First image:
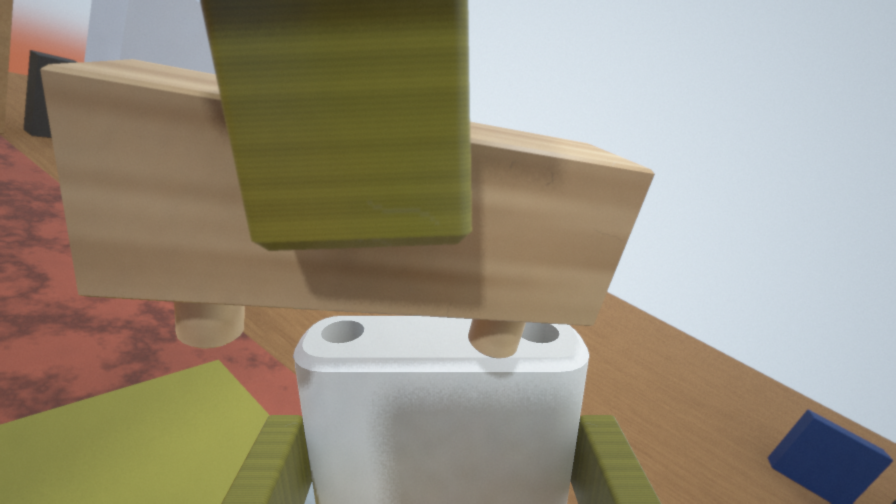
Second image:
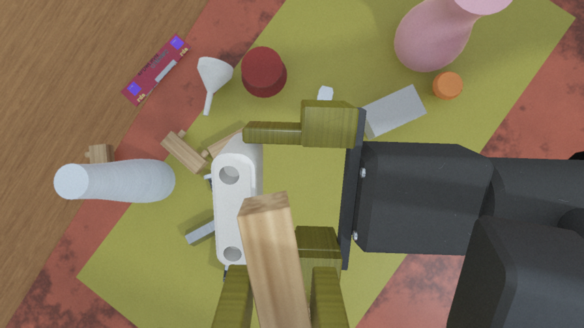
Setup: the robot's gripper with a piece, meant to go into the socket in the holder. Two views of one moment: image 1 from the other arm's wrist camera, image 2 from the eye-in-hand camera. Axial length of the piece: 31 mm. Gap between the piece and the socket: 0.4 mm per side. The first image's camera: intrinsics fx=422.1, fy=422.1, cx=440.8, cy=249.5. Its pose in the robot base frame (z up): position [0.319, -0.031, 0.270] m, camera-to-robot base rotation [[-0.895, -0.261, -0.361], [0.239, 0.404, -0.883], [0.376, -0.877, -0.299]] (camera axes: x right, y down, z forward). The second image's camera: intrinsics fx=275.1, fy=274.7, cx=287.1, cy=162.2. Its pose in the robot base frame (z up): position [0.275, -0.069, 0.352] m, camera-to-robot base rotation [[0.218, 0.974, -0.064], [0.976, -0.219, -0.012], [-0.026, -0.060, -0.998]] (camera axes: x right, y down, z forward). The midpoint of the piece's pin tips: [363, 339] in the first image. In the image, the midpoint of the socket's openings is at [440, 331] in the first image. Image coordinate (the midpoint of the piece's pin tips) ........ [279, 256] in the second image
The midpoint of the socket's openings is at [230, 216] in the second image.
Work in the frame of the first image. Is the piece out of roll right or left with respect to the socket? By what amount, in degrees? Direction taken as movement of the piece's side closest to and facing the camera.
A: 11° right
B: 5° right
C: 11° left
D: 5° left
A

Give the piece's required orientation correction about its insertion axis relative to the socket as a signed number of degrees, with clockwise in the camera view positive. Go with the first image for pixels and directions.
11°

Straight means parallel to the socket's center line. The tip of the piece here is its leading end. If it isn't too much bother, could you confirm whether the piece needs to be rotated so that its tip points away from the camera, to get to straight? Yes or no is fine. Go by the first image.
No

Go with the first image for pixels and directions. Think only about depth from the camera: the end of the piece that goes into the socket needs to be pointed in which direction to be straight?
Toward the camera

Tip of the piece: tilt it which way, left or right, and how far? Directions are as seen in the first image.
11° to the right

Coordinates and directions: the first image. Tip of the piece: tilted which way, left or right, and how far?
11° to the left

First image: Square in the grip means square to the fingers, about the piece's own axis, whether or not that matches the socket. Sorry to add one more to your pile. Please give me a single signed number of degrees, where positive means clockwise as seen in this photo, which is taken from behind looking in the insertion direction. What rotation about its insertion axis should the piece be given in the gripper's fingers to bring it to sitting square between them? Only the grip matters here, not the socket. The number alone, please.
12

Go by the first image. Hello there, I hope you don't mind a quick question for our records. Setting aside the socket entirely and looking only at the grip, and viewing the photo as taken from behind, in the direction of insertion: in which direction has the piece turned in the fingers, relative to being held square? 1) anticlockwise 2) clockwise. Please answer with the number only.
1

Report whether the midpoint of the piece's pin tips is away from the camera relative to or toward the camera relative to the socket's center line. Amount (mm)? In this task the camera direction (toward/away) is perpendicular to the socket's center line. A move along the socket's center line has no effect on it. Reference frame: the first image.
20.8 mm toward
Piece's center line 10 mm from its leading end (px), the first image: [372, 277]
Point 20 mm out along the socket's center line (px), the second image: [220, 244]
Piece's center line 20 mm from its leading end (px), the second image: [280, 284]
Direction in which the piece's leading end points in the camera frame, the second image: [-0.05, -0.13, 0.99]
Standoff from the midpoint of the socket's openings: 12.4 mm
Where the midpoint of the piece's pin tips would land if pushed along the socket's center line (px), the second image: [280, 239]
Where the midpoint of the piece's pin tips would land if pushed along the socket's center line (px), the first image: [368, 408]

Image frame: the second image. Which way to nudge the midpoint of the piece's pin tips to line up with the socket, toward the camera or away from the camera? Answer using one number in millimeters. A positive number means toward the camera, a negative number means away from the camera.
6.7

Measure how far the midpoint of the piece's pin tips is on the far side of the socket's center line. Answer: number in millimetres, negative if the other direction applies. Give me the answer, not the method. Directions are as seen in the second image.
6.7
